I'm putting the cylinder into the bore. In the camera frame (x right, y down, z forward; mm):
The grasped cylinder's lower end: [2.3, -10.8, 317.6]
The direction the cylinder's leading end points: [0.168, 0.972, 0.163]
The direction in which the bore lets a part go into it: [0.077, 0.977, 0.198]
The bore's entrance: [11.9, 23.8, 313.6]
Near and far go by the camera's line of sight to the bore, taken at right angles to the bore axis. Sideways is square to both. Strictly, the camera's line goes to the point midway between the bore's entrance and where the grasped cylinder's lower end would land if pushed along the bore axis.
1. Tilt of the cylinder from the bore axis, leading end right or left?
Right
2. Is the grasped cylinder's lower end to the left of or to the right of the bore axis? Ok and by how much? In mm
7.0 mm left
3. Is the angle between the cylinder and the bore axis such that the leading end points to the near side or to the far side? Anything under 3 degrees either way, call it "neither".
neither
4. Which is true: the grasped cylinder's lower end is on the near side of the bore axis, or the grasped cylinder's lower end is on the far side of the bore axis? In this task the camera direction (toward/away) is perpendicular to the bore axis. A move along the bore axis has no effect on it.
Far side
